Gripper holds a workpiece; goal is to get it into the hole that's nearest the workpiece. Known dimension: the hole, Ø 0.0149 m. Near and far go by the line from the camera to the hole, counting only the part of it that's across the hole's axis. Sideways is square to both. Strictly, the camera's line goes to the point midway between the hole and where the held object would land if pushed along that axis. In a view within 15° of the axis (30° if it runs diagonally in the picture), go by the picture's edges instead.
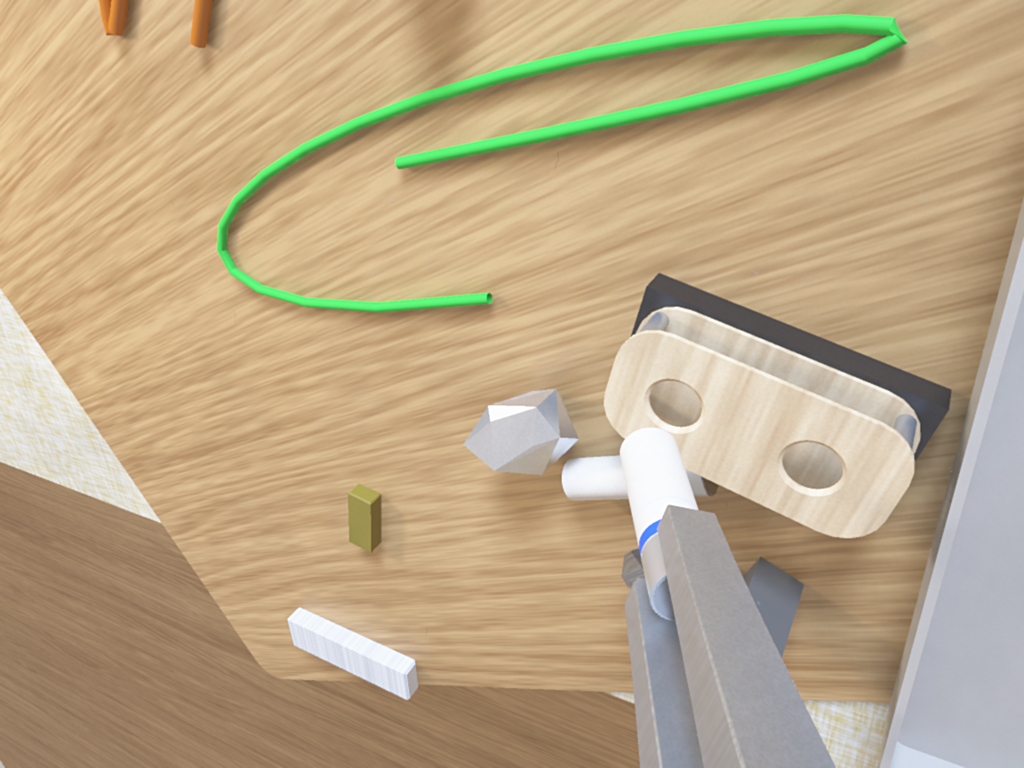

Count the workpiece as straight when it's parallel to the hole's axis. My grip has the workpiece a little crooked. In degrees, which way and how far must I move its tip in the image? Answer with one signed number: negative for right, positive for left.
-25°
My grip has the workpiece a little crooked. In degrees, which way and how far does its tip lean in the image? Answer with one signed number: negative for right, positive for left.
25°
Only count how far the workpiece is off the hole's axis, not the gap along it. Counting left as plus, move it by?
0.8 mm
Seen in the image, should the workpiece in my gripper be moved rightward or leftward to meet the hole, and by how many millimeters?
Leftward, 0.8 mm
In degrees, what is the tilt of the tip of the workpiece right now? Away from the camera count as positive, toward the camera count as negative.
+14°
